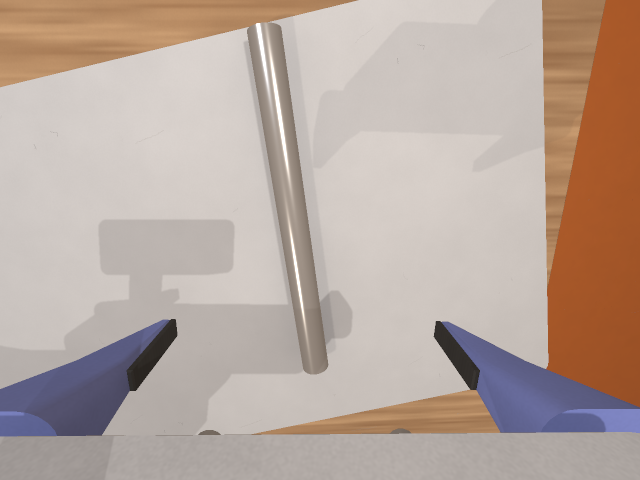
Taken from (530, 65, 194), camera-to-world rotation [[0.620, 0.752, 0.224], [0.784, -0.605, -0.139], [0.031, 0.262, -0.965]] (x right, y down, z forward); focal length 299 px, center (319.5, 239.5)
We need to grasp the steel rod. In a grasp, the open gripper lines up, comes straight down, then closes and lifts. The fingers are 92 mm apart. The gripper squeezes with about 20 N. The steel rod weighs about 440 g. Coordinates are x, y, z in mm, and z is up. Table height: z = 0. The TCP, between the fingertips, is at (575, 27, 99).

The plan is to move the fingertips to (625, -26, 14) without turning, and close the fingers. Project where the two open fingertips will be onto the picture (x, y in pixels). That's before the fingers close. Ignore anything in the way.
(228, 353) and (360, 353)

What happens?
It slips out of the fingers as they lift.

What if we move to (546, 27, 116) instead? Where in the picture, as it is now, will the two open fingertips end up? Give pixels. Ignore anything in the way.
(76, 289) and (405, 292)

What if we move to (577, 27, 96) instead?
(185, 327) and (435, 329)

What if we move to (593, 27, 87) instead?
(221, 343) and (445, 343)

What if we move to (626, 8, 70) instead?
(249, 389) and (433, 389)

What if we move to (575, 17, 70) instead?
(189, 304) and (391, 306)

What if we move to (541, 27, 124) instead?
(35, 287) and (402, 291)

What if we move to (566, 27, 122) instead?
(118, 351) and (450, 352)

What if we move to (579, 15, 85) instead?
(177, 332) and (402, 333)
